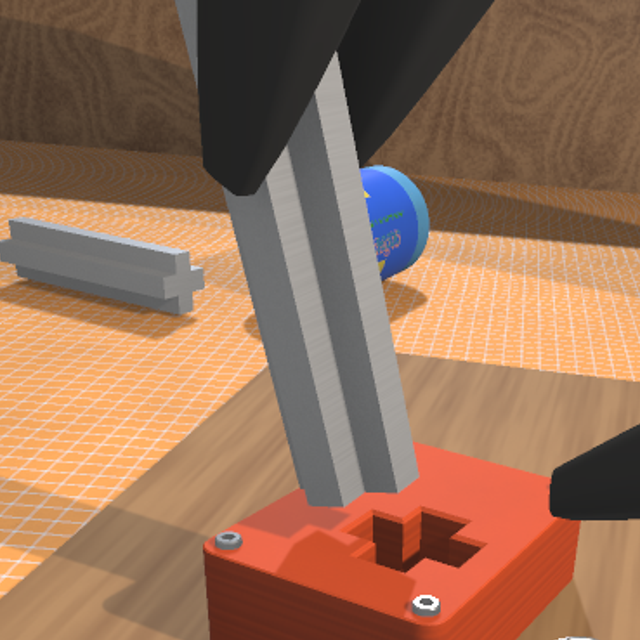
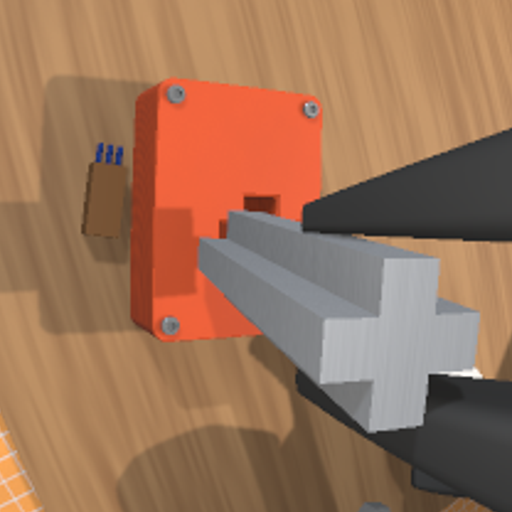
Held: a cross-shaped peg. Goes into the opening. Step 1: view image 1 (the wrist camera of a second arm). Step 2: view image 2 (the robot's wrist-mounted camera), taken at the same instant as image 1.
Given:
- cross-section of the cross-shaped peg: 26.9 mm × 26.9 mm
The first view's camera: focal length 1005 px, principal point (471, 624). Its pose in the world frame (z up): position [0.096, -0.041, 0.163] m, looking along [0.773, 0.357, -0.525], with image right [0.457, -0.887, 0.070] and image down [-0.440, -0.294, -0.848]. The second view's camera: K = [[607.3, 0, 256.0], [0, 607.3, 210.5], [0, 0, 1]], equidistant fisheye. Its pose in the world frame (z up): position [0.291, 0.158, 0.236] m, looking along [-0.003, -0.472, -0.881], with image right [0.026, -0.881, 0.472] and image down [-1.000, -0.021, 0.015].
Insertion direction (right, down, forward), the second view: [-0.47, -0.01, 0.88]
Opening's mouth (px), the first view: (413, 537)
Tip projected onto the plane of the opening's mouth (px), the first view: (358, 527)
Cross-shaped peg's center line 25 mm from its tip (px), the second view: (263, 266)
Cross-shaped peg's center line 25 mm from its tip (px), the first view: (334, 375)
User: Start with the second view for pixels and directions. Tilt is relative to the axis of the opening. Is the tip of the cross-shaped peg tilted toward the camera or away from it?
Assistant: away
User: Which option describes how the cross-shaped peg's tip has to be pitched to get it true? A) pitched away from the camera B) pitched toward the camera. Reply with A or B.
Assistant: B
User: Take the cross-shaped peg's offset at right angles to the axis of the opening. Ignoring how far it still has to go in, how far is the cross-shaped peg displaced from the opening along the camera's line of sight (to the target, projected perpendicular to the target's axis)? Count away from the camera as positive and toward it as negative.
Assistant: -12.4 mm
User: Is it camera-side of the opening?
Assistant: Yes.
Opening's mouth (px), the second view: (260, 241)
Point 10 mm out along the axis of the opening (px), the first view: (415, 497)
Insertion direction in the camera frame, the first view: [-0.07, 0.85, 0.52]
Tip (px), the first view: (359, 483)
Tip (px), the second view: (241, 254)
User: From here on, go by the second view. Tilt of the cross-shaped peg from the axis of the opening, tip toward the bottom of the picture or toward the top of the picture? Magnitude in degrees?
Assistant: 5.0° up
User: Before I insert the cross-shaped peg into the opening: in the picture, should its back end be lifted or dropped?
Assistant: Lifted
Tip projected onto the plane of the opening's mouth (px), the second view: (225, 251)
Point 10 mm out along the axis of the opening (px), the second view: (275, 243)
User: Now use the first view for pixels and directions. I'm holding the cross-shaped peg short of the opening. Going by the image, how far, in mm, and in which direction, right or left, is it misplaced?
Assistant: 12.8 mm, left
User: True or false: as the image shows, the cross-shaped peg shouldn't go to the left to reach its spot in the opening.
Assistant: True
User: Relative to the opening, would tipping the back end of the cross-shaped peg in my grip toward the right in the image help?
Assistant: Yes
